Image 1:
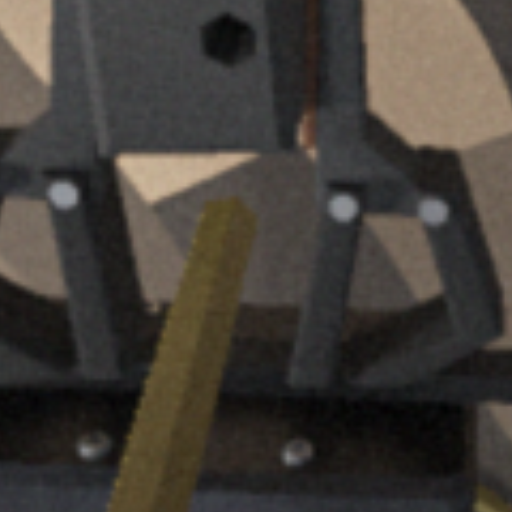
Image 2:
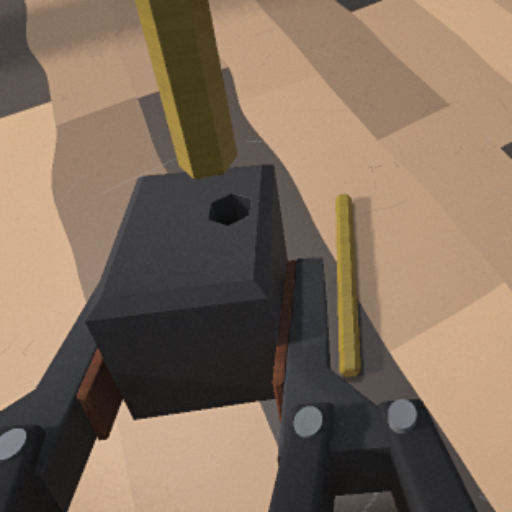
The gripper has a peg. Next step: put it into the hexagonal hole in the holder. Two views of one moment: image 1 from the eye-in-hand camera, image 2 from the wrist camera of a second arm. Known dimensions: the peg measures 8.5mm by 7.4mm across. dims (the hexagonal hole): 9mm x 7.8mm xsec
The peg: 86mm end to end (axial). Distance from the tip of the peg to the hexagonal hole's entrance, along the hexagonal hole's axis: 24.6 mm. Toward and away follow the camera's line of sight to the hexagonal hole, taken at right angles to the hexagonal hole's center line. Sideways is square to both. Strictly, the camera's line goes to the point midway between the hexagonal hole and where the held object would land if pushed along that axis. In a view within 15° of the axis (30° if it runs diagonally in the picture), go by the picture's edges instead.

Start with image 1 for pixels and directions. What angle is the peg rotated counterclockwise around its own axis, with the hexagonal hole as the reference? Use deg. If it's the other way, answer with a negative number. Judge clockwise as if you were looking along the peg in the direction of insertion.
-21
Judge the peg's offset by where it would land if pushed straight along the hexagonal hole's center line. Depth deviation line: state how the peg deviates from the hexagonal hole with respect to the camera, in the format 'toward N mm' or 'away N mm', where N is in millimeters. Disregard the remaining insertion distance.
away 14 mm
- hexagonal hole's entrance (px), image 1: (228, 40)
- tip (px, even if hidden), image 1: (228, 219)
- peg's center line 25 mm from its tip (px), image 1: (197, 331)
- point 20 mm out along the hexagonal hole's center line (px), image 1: (206, 102)
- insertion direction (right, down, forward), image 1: [-0.04, -0.44, 0.90]
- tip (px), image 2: (209, 163)
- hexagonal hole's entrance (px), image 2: (230, 208)
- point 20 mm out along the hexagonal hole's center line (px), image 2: (212, 128)
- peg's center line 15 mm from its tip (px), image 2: (190, 79)
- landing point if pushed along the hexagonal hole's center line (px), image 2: (234, 270)
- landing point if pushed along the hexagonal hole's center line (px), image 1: (252, 133)
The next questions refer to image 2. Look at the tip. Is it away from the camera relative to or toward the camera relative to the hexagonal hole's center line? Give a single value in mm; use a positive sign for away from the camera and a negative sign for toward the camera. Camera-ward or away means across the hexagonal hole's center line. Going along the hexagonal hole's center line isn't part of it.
-15
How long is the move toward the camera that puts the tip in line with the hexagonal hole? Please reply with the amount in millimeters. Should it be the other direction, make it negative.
-15
